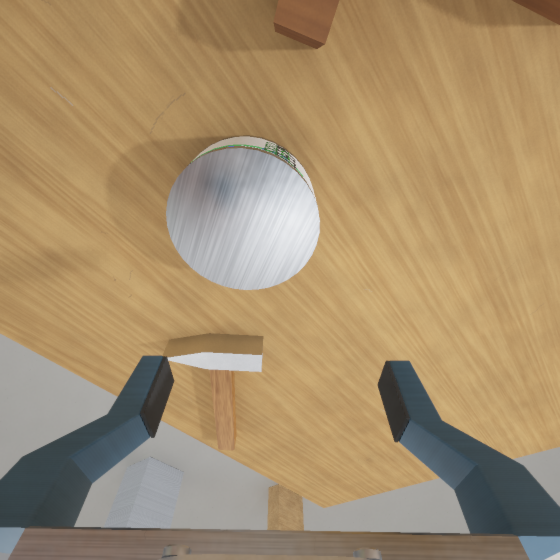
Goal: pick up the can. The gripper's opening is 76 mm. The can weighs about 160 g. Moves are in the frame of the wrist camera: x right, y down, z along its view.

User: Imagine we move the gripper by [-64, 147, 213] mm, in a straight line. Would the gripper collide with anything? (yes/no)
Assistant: no

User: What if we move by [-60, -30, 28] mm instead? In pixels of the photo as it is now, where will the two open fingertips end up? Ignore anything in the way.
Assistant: [62, 285] and [229, 288]

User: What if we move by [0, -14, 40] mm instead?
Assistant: [200, 315] and [353, 318]
